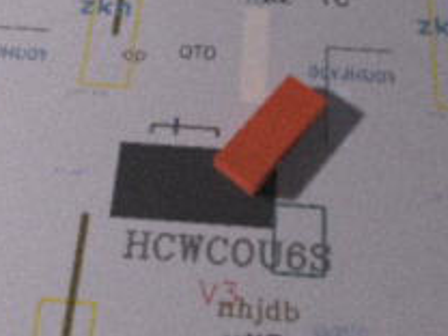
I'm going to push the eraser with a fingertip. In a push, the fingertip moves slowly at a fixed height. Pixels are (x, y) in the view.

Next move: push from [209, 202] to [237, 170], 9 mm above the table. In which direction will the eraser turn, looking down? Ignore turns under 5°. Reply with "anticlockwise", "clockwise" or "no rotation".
no rotation
